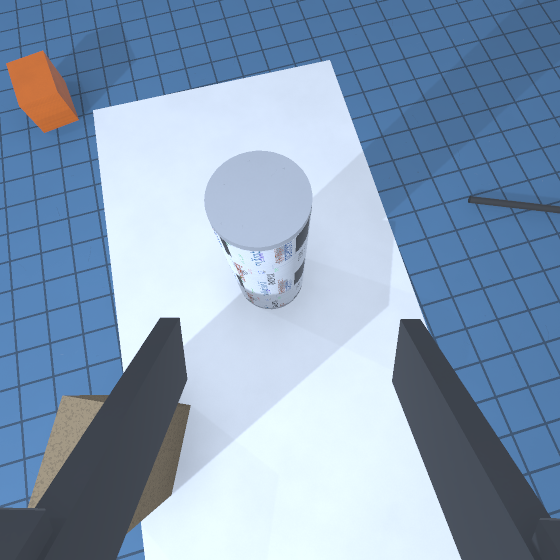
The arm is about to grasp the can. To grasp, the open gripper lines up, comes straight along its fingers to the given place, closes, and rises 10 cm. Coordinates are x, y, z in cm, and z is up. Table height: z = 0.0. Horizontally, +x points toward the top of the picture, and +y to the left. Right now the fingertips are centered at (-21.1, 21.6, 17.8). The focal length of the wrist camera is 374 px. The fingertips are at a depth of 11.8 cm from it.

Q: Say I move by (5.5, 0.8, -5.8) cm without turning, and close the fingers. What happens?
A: It slips out as the fingers close.

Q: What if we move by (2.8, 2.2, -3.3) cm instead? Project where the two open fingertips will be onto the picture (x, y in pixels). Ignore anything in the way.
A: (158, 290) and (314, 291)

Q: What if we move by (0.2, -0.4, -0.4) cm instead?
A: (200, 340) and (401, 342)

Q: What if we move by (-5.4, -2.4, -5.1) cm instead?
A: (266, 496) and (431, 499)

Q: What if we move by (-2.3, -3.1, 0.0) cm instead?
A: (281, 423) and (506, 426)

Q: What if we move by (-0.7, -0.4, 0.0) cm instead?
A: (194, 368) and (408, 370)

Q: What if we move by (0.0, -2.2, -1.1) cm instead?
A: (258, 350) and (452, 352)

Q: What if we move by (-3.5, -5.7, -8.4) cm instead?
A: (337, 436) and (470, 438)

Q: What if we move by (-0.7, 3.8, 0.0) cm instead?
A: (64, 371) and (274, 373)
